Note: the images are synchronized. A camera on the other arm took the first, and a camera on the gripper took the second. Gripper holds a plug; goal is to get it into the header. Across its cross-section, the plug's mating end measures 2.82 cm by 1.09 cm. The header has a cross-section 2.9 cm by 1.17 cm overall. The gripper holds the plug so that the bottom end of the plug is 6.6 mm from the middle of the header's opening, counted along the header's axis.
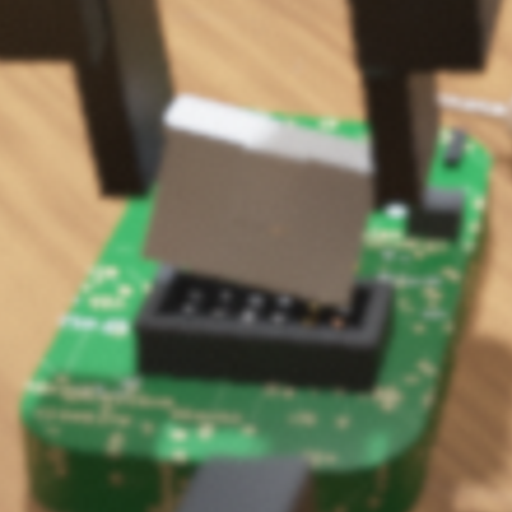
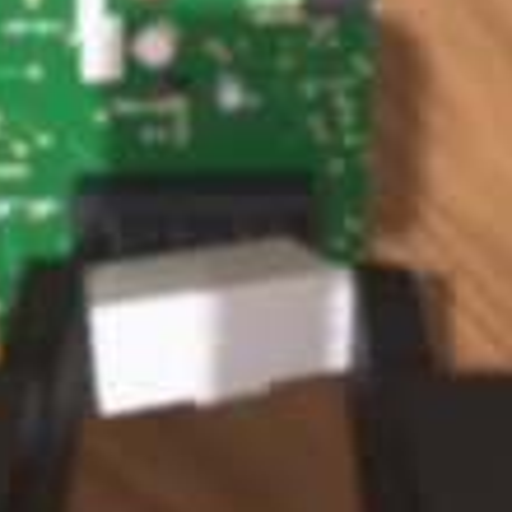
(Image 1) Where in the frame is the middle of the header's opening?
(266, 300)

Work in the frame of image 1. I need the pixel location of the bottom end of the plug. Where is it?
(249, 269)

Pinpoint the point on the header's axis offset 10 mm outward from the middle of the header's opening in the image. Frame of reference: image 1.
(265, 241)

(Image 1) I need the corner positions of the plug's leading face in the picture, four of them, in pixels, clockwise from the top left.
(154, 232), (353, 279), (345, 307), (139, 259)

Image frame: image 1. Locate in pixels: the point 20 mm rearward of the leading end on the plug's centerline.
(283, 137)

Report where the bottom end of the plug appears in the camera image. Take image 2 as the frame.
(186, 294)

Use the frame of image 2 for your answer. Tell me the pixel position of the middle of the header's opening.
(197, 254)

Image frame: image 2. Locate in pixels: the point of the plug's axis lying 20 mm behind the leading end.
(228, 338)

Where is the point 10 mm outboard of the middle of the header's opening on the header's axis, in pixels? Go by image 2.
(201, 291)

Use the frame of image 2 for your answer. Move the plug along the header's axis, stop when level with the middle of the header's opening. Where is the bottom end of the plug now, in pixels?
(184, 269)

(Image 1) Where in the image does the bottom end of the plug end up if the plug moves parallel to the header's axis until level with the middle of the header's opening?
(250, 308)

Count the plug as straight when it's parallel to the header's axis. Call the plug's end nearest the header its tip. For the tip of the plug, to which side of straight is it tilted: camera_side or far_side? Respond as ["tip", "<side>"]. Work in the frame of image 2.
["tip", "far_side"]

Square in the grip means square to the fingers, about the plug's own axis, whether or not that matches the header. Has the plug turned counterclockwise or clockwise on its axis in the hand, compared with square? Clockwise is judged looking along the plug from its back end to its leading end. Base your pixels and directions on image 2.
Counterclockwise

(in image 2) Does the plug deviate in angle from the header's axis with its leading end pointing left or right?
Left

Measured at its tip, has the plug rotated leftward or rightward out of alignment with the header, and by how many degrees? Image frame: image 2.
Leftward, 12°

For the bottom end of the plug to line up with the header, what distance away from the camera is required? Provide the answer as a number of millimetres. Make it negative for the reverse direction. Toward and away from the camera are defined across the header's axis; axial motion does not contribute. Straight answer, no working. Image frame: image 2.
-2

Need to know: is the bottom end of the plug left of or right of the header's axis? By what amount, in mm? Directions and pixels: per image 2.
Left, 2 mm

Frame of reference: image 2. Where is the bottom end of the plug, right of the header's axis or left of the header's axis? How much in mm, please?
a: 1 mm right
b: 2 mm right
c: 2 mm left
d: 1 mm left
c

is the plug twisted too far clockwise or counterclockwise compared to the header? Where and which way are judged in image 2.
counterclockwise

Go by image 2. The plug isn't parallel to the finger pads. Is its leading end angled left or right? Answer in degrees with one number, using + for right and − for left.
-15

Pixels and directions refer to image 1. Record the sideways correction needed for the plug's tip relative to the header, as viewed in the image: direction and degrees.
Right, 14°

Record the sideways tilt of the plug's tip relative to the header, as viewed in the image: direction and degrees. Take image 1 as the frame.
Left, 14°

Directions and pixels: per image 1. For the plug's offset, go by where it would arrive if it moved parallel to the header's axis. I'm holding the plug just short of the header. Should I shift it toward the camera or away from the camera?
I should shift it away from the camera.

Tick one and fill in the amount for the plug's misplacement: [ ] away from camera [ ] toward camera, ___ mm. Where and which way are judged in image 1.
Toward camera, 2 mm
